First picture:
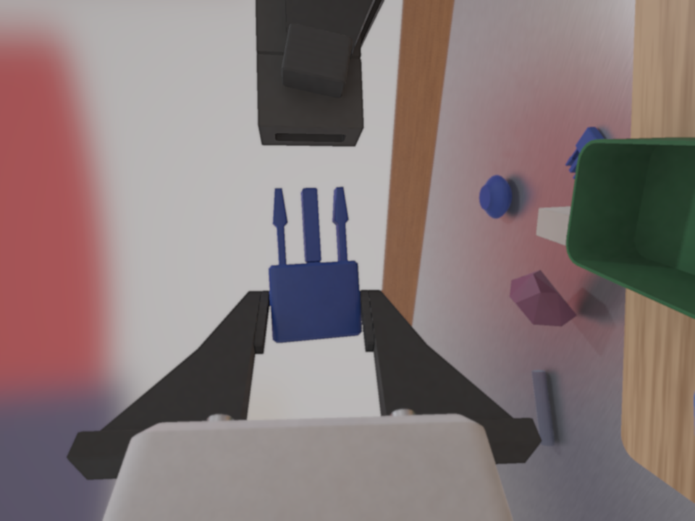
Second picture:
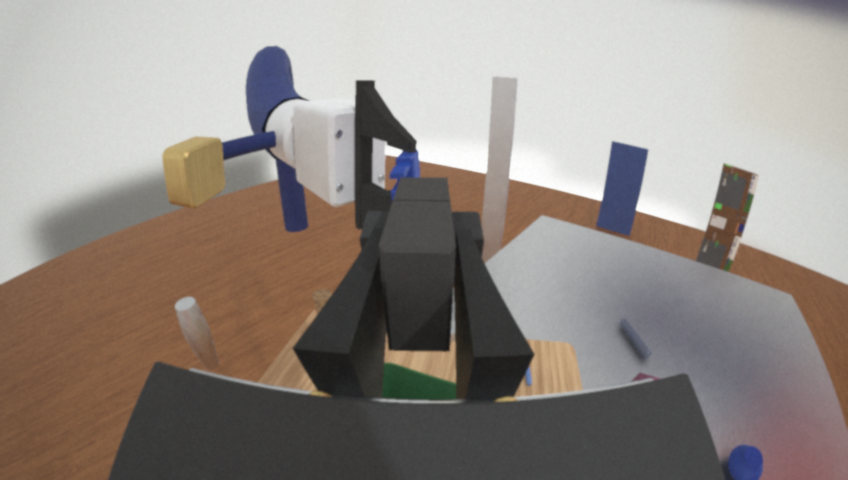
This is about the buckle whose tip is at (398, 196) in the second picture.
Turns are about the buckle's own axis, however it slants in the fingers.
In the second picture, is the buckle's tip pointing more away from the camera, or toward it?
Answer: toward

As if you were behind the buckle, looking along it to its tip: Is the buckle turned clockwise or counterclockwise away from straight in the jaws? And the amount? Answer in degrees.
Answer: clockwise, 7°
